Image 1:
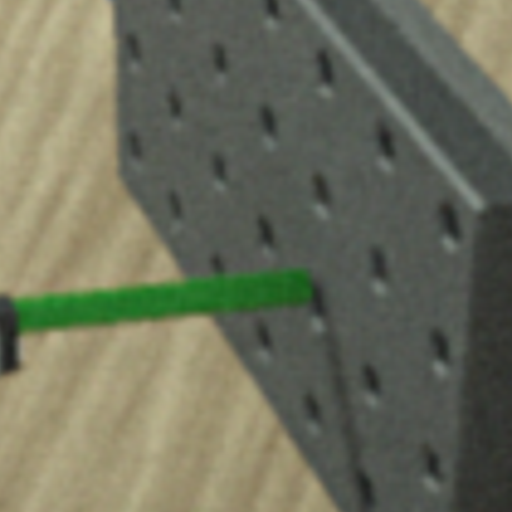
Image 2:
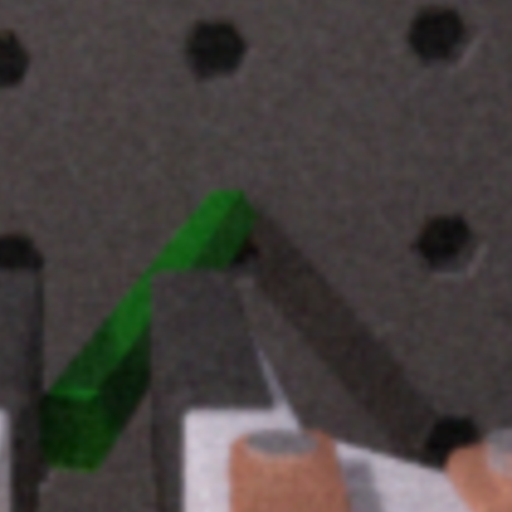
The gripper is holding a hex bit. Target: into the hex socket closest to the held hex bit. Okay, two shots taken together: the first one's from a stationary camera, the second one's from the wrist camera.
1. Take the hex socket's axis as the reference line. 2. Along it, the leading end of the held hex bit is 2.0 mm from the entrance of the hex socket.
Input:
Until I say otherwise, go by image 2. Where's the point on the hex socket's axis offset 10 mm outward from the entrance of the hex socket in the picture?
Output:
[229, 275]

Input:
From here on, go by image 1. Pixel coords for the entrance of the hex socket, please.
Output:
[316, 308]

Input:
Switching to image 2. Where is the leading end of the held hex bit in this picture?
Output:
[228, 214]

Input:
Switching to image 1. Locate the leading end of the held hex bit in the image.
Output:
[309, 286]

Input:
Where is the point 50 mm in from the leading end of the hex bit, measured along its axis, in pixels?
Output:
[84, 309]

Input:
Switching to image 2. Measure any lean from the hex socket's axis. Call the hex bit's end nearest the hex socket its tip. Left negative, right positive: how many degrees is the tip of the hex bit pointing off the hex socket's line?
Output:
9°

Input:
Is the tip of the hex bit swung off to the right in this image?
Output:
Yes.

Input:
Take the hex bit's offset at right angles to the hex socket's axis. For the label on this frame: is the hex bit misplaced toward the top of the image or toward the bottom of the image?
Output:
Top

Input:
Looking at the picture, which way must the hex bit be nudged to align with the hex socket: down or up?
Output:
Down

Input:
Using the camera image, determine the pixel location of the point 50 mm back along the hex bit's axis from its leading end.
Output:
[153, 318]

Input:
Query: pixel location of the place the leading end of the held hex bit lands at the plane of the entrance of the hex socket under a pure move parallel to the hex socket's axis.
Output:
[228, 211]

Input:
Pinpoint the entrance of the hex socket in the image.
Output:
[228, 256]

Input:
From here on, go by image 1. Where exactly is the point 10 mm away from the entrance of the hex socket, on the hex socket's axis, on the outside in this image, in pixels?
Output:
[274, 317]

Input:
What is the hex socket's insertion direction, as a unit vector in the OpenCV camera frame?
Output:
[0.94, -0.23, 0.26]

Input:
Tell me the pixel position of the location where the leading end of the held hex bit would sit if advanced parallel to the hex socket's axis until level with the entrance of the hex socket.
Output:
[317, 284]

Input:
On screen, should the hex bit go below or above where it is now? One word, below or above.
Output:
below

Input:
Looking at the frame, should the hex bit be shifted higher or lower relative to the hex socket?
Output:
Lower
